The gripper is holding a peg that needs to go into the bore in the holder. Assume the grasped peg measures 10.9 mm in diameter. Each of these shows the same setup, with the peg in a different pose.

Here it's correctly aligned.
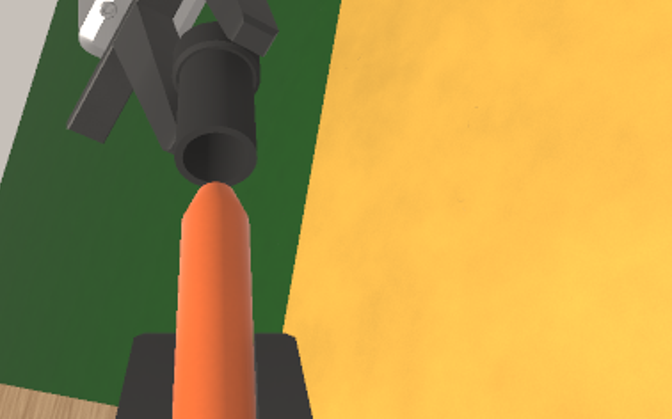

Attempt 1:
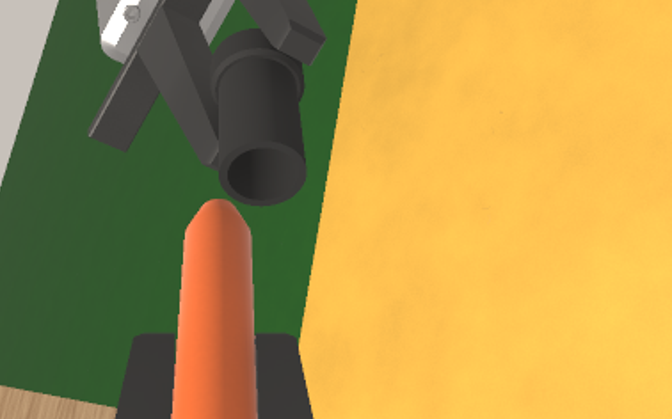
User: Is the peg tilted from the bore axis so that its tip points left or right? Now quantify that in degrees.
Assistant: 0°

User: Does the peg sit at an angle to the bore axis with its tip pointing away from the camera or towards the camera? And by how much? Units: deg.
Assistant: away, 8°
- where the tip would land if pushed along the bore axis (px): (218, 211)

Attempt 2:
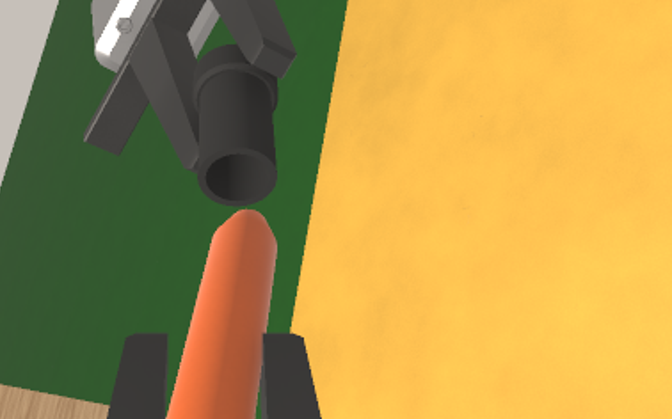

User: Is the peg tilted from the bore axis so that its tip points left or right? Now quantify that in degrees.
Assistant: right, 7°

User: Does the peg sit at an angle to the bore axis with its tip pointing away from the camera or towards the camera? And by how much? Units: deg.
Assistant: away, 12°
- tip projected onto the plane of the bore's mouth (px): (246, 175)

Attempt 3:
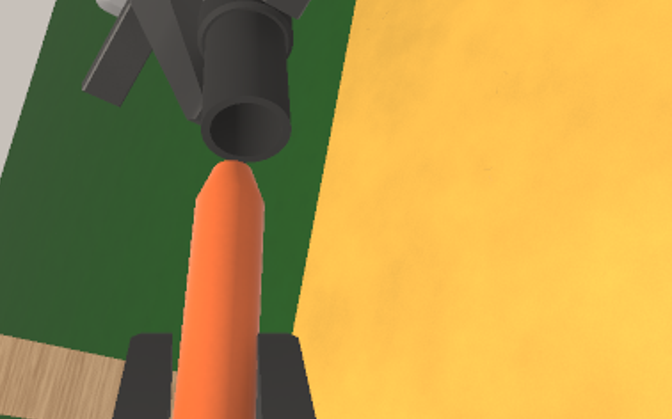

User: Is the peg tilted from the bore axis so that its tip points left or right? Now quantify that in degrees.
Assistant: right, 3°

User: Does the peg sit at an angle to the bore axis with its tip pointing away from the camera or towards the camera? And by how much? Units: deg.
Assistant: towards, 9°
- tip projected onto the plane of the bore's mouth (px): (232, 156)

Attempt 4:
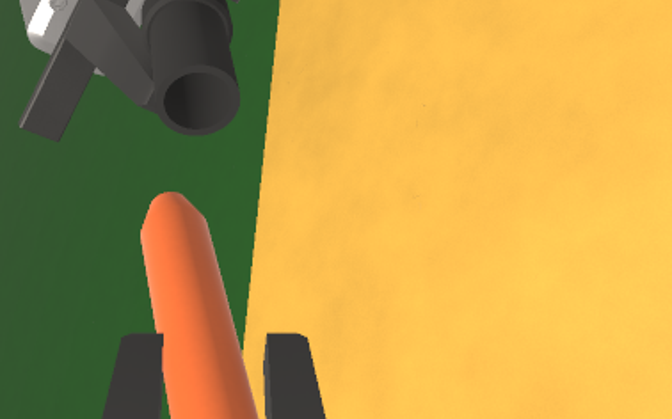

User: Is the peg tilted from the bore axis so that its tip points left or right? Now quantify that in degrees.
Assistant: left, 5°

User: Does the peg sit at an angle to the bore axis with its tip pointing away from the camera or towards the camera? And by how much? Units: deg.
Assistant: 0°
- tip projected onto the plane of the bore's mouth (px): (165, 163)

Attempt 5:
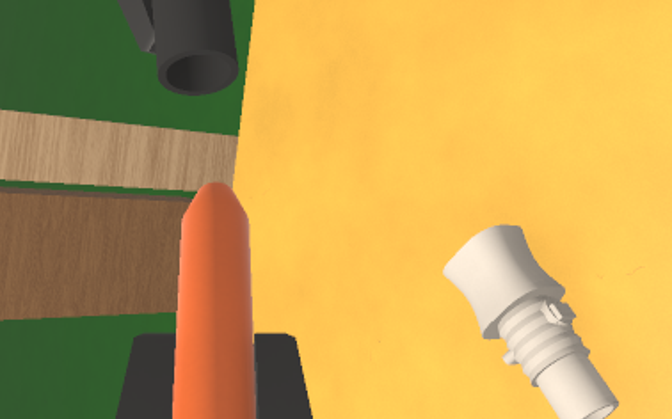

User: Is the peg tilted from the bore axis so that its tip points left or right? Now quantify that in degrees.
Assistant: right, 5°

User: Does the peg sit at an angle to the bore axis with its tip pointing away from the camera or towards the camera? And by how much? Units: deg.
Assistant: away, 21°
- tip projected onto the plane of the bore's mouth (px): (203, 77)

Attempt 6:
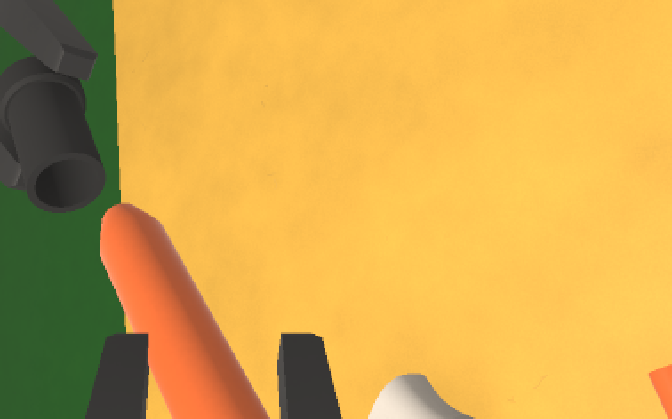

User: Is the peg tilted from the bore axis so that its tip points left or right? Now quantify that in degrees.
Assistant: left, 4°

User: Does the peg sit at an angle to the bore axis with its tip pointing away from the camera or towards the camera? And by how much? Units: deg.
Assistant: away, 5°
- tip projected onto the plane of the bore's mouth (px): (93, 143)

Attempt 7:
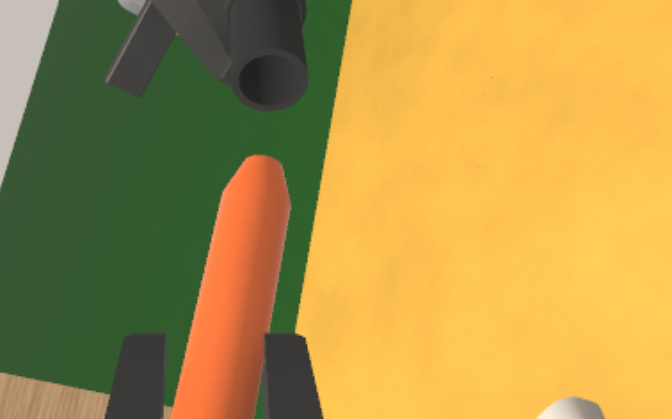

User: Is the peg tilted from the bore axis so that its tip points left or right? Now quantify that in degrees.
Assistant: right, 13°

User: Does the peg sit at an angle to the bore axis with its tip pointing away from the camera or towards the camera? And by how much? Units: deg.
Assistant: towards, 15°
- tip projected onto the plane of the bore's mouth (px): (257, 68)
